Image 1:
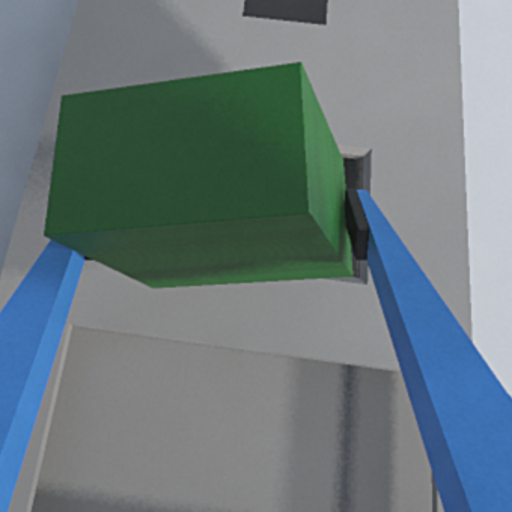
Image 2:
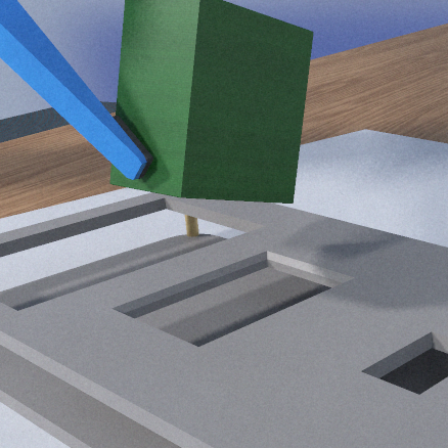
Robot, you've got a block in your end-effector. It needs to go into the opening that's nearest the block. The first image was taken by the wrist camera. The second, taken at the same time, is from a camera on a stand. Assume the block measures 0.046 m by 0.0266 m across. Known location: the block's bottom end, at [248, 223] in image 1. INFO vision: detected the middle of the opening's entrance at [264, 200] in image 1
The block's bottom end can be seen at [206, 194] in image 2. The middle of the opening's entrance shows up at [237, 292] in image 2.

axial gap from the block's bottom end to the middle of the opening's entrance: 25.2 mm
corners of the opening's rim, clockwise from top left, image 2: [121, 307], [266, 253], [346, 278], [199, 342]

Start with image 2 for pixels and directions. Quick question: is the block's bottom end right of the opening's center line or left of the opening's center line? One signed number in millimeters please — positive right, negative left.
-5.9
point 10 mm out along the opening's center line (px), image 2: [234, 259]

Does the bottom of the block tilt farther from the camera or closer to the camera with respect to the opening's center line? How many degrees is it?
12 deg closer

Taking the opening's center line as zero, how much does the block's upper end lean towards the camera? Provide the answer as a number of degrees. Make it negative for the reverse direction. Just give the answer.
-12
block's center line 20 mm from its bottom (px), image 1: [223, 198]
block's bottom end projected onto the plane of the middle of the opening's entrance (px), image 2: [215, 277]

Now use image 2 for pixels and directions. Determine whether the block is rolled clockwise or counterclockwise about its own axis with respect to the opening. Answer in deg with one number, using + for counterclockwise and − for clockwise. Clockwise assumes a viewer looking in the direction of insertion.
7

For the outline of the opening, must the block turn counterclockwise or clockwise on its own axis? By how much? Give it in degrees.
7 deg clockwise

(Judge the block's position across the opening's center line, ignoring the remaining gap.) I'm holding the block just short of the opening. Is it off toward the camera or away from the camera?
It's off away from the camera.
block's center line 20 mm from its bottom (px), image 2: [213, 123]

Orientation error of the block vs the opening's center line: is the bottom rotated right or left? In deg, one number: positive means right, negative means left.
-12
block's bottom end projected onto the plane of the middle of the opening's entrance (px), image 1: [245, 250]

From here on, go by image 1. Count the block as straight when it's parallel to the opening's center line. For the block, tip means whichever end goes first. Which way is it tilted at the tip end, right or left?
right

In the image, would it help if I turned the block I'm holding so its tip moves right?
No
